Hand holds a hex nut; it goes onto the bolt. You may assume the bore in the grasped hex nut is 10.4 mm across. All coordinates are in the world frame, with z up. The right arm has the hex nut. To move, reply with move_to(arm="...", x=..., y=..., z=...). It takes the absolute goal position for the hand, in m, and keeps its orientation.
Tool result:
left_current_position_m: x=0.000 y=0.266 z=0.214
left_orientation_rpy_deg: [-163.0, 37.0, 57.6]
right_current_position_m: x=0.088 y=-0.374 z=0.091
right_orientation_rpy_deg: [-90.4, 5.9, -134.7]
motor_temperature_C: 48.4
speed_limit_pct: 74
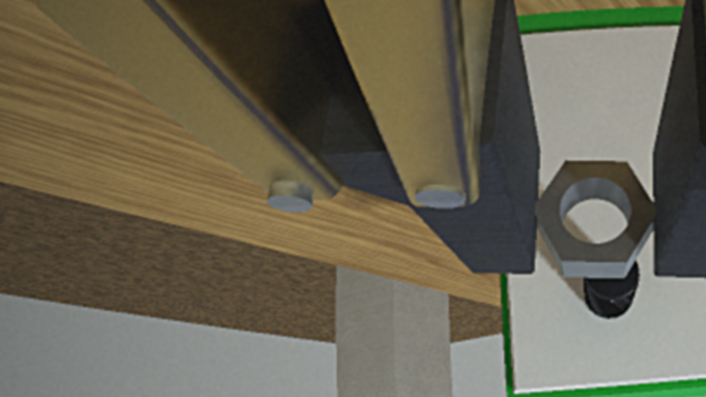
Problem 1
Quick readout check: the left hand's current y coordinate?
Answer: 0.266 m
